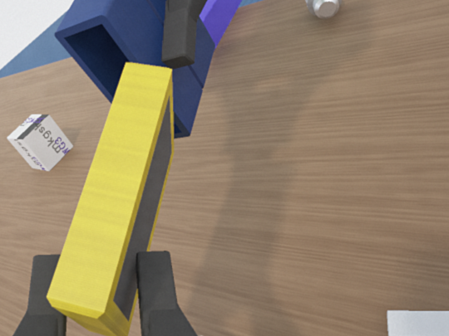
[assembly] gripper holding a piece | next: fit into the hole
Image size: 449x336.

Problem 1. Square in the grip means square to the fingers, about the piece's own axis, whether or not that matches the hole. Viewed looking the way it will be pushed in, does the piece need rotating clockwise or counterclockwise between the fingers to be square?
clockwise

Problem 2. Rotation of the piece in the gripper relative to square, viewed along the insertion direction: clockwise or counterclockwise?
Counterclockwise

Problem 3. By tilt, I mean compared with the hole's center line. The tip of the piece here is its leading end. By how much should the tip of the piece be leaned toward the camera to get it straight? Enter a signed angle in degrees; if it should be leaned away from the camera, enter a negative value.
-6°

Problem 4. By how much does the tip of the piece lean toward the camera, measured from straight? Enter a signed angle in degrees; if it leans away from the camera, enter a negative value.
6°

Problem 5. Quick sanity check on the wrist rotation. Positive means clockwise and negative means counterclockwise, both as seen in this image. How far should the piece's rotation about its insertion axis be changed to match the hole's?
-30°

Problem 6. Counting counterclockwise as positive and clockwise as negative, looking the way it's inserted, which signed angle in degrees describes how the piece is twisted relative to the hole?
-30°

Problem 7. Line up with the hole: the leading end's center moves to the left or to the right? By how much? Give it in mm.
Left, 10.6 mm

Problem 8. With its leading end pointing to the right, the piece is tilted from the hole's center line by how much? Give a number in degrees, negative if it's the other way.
-3

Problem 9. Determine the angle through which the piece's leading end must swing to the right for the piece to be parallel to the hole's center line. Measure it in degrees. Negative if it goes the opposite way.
3
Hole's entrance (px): x=127, y=88
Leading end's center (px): x=154, y=109
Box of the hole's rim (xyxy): [63, 23, 182, 138]
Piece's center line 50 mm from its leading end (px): x=110, y=262
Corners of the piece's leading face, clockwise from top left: x=132, y=62, x=168, y=68, x=171, y=146, x=144, y=141
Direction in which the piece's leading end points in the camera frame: [0.26, -0.87, 0.42]
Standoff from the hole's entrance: 4.9 mm
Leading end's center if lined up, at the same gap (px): x=122, y=99
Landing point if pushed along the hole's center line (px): x=158, y=98
